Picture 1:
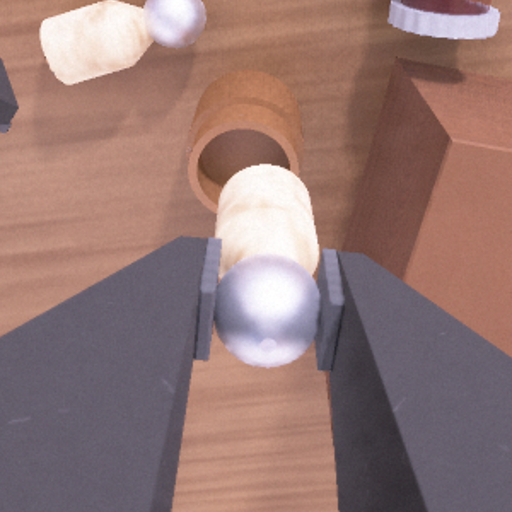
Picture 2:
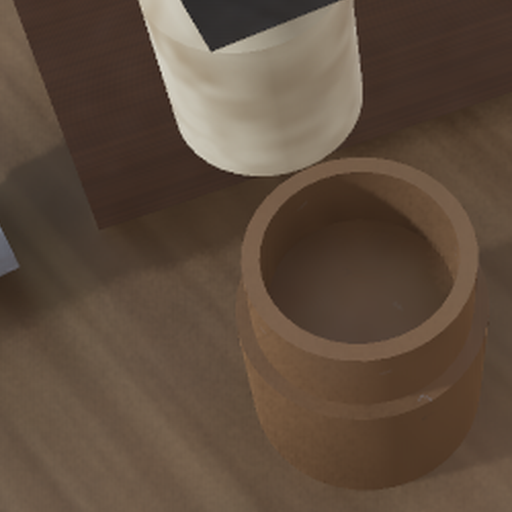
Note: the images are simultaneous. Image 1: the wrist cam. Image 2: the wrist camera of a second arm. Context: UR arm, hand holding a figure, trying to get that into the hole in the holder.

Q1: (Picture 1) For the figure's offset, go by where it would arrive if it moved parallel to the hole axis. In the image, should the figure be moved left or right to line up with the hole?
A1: Left
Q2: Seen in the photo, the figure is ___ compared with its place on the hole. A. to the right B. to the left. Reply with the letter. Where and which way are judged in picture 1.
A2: A
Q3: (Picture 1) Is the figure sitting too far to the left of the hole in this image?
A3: No
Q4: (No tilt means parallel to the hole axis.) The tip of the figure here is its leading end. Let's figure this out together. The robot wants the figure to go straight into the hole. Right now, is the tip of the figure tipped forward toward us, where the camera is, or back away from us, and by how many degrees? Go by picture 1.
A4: Back away from us, 2 degrees.
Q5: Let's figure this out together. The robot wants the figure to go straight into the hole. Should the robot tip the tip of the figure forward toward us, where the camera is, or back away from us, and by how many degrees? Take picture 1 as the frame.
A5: Forward toward us, 2 degrees.
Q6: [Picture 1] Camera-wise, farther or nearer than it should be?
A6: Nearer
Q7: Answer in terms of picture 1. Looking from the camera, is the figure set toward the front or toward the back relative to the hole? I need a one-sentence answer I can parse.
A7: It is set toward the front.
